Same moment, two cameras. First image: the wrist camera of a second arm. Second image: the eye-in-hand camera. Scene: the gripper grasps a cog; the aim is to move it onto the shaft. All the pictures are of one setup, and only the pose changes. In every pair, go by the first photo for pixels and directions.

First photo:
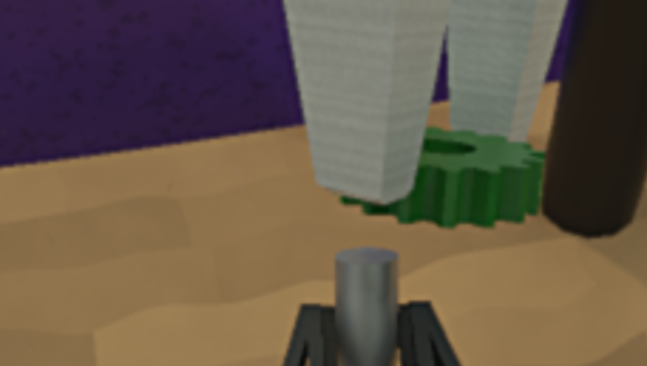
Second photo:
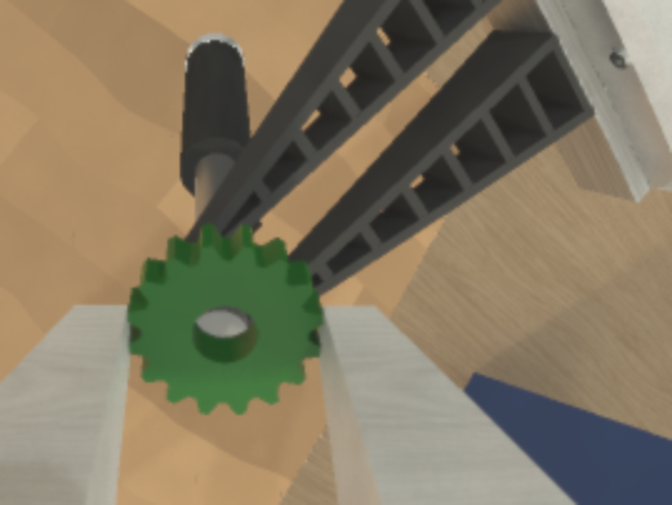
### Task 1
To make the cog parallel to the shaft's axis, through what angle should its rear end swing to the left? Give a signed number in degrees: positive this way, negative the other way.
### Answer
5.1
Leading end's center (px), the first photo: (437, 198)
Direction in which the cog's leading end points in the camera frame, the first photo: [-0.06, 1.00, 0.04]

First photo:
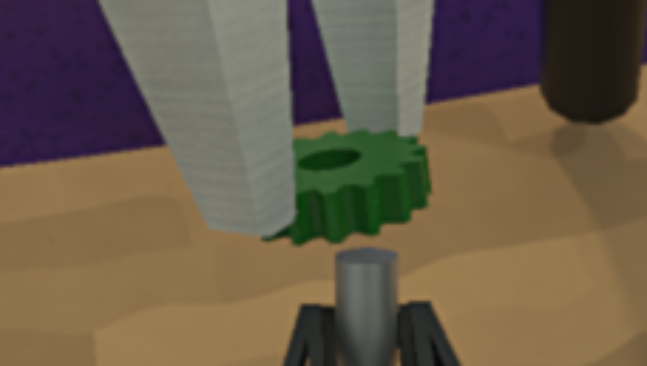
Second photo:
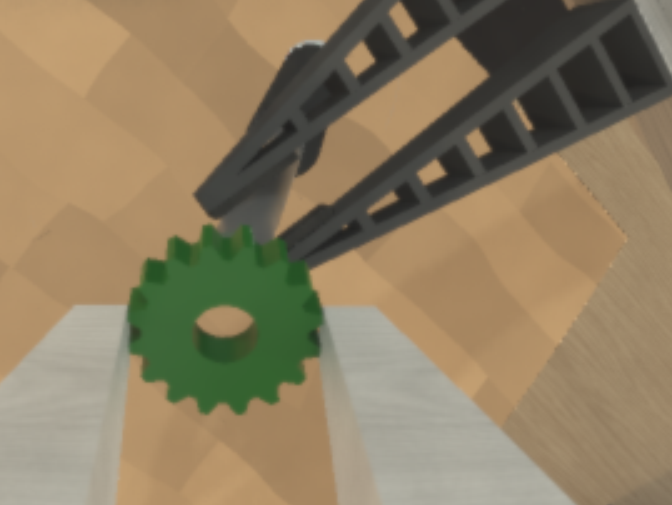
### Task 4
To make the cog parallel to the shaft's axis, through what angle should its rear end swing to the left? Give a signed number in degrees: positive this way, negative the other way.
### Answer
-7.3
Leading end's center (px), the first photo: (336, 206)
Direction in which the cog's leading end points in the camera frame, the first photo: [0.15, 0.98, 0.13]

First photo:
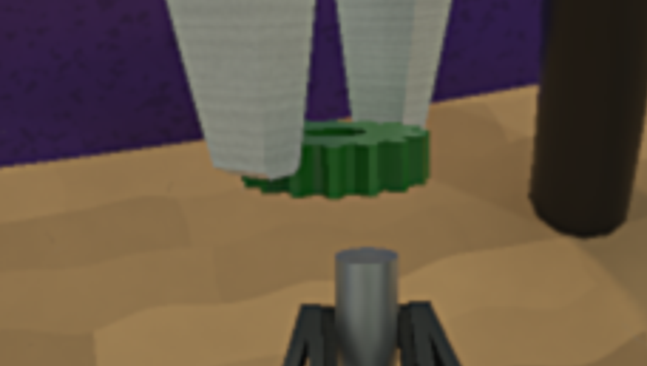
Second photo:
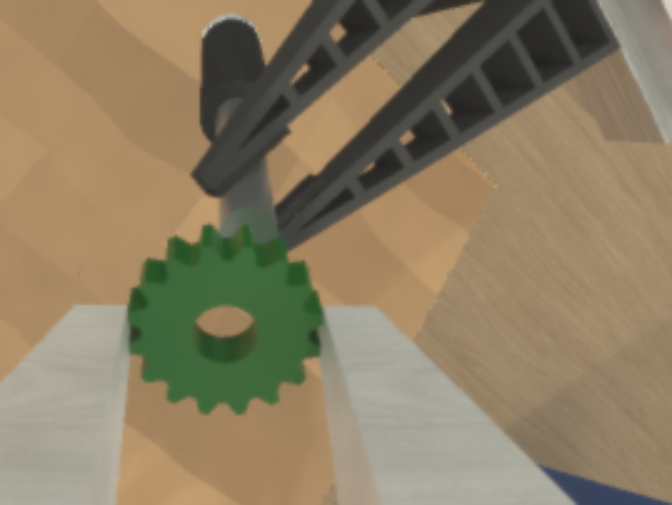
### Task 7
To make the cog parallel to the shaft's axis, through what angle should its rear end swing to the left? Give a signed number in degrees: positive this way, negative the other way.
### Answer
0.0
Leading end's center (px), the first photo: (335, 180)
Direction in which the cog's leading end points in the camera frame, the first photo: [0.02, 1.00, -0.02]
